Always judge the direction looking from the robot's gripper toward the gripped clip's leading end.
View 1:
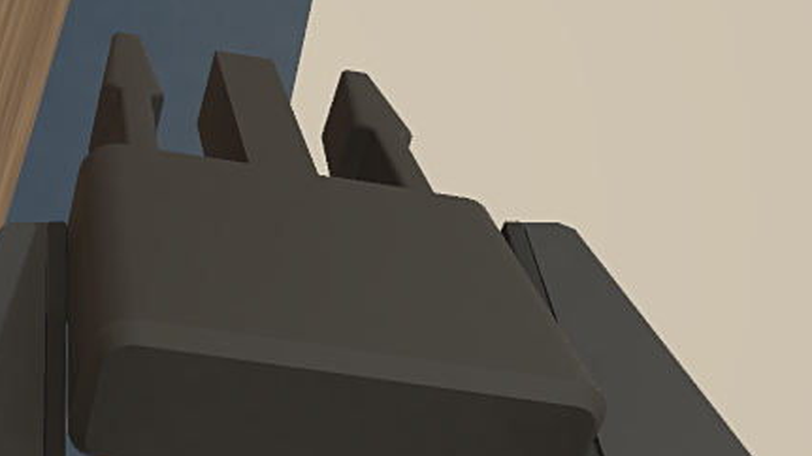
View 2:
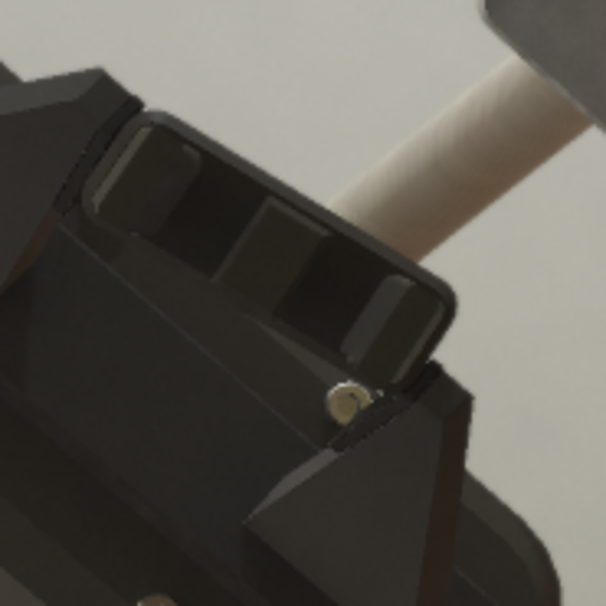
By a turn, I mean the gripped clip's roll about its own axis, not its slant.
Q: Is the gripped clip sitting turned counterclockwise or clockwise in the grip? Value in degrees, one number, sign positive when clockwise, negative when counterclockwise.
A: 10

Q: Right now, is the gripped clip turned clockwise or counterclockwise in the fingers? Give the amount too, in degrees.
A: clockwise, 10°

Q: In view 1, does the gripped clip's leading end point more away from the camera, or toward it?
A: away
